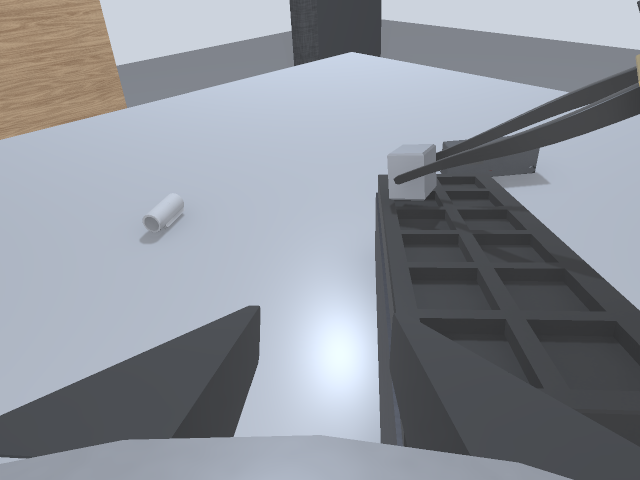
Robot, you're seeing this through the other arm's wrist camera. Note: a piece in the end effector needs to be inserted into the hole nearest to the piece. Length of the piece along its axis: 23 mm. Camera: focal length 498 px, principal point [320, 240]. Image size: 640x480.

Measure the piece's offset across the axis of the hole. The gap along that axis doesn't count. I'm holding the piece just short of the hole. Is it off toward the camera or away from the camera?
It's off toward the camera.
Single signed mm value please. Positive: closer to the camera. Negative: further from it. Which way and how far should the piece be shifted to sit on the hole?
-3.1
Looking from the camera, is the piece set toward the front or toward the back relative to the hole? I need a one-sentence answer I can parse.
It is set toward the front.
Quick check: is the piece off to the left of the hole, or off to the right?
It's off to the left.
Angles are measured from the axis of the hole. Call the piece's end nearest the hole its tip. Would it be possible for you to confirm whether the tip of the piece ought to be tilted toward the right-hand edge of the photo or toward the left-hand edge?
It ought to be tilted toward the left-hand edge.
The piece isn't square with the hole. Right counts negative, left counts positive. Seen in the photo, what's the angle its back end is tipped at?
3.7°
